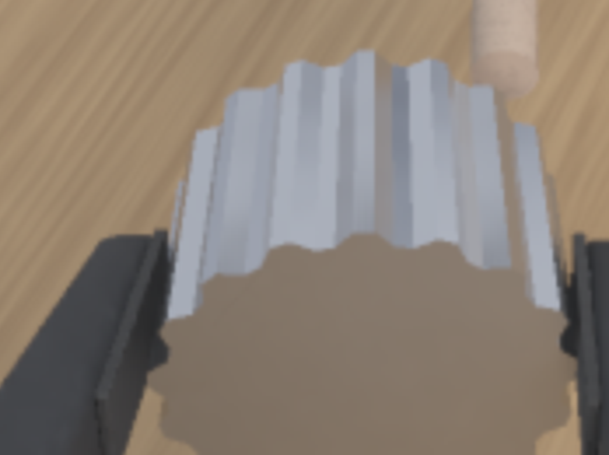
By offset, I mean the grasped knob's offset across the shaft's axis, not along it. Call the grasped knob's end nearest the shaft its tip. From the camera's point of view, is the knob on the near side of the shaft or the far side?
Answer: The far side.

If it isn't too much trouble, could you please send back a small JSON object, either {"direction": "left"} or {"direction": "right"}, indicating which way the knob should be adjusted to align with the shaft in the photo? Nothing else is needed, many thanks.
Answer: {"direction": "right"}

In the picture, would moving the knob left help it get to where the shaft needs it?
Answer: No

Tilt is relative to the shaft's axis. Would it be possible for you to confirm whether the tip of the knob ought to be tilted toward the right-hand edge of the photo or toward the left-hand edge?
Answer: It ought to be tilted toward the right-hand edge.

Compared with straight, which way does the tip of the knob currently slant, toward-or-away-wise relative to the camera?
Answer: Away from the camera

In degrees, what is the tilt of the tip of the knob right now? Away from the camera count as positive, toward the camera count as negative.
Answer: +5°
